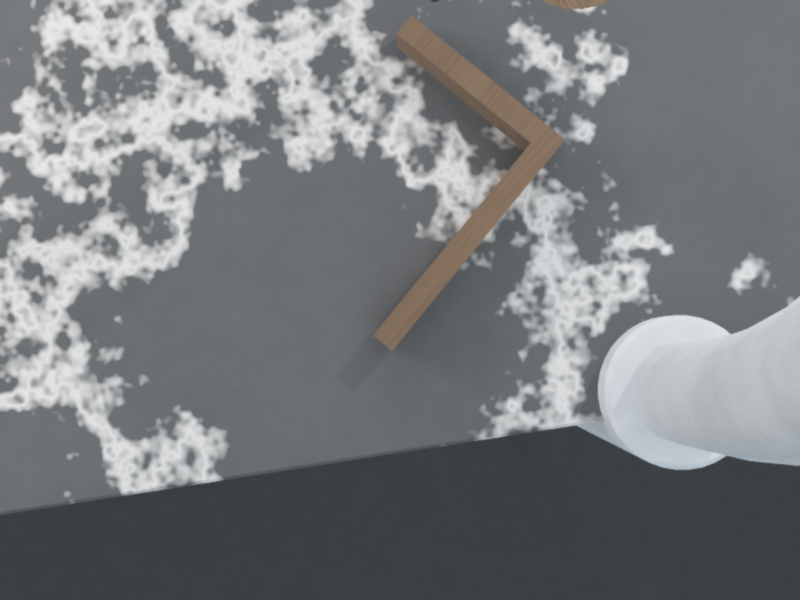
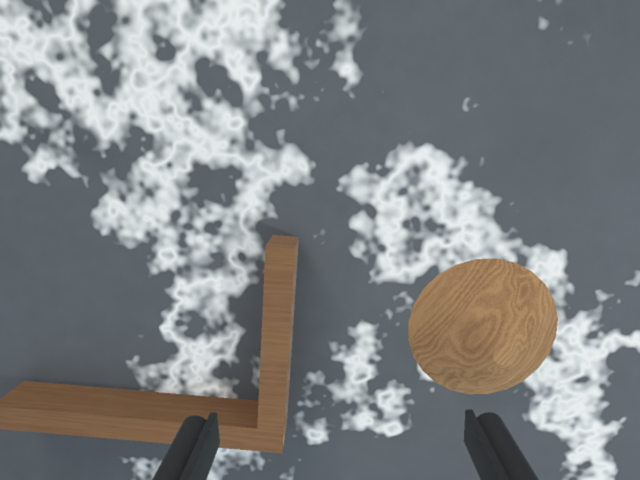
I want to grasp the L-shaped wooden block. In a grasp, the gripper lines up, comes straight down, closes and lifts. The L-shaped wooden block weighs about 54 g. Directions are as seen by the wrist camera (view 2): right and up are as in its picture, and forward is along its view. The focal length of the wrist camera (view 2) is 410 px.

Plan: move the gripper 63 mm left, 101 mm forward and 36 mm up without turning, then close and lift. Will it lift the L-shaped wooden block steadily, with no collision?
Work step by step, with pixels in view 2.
Open fingertips: [143, 262] and [265, 259]
Their height above the table: 19 mm
Way in: a finger hits the L-shaped wooden block at [266, 253].
Answer: No
